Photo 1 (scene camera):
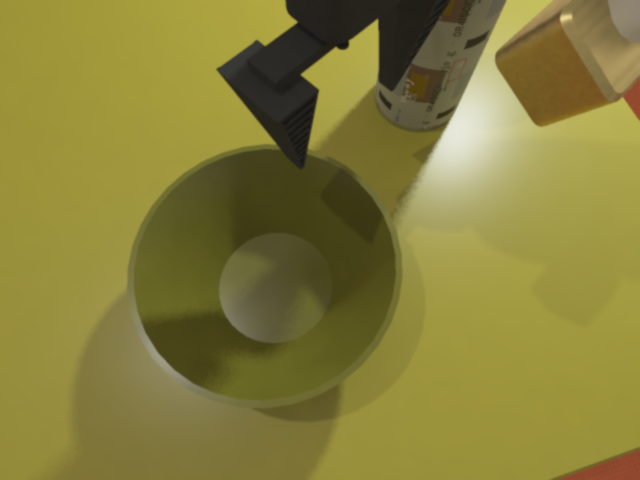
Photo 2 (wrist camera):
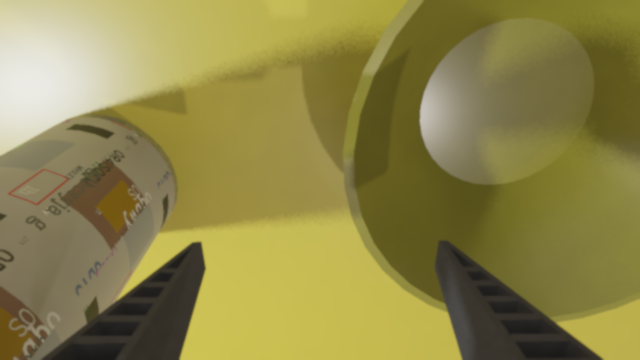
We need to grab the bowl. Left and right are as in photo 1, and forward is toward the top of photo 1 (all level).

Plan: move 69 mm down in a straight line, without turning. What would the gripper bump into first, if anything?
The bowl
